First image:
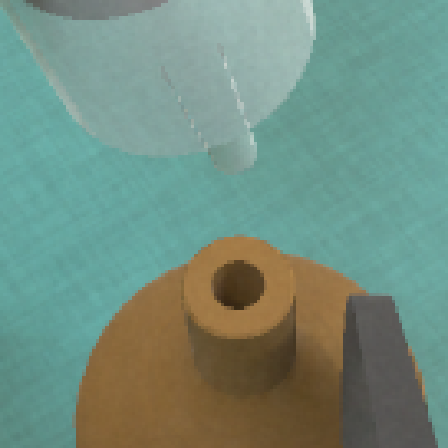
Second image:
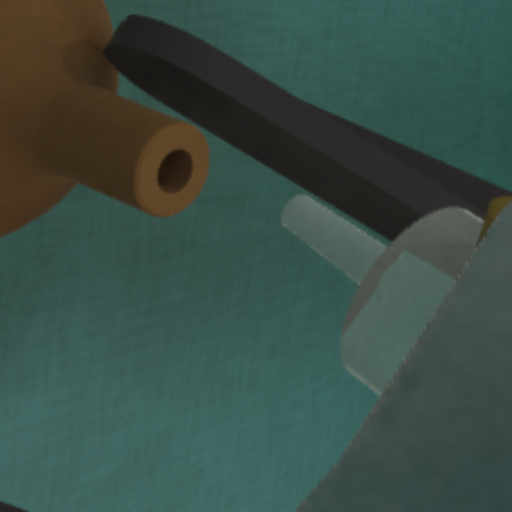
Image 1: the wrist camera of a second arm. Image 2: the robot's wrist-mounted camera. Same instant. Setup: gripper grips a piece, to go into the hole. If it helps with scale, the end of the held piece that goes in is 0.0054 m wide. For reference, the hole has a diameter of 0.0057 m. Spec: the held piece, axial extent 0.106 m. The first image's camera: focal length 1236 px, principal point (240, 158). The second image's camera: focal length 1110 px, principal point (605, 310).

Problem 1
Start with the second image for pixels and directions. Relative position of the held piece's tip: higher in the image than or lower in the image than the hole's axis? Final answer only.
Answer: higher

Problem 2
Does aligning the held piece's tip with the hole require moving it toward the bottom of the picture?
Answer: yes

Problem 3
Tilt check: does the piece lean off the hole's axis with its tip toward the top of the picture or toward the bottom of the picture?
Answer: up

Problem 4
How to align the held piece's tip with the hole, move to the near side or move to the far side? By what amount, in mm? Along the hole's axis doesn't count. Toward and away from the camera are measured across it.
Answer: 3 mm to the far side

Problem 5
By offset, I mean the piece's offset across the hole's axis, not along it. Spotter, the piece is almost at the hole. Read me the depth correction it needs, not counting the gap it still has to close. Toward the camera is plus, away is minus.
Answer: -3 mm

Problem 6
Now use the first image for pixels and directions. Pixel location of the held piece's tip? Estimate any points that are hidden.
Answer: (234, 154)

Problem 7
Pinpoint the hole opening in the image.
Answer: (237, 284)

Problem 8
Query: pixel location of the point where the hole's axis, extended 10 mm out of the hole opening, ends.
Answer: (233, 239)

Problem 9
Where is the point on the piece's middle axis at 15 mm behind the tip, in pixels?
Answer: (193, 63)

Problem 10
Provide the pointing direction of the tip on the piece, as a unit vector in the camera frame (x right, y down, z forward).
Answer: [0.23, 0.50, 0.84]

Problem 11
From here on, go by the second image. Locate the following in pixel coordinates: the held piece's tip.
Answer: (295, 210)

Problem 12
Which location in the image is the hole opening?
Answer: (175, 171)

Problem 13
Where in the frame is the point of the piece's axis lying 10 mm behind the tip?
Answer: (358, 255)

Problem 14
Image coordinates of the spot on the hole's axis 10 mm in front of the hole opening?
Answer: (238, 198)

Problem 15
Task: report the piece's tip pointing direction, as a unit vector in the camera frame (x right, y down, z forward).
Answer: [-0.79, -0.52, 0.32]

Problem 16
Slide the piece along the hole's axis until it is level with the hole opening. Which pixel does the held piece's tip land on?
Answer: (162, 154)

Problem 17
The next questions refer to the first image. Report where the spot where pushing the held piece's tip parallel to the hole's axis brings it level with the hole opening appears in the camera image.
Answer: (243, 255)
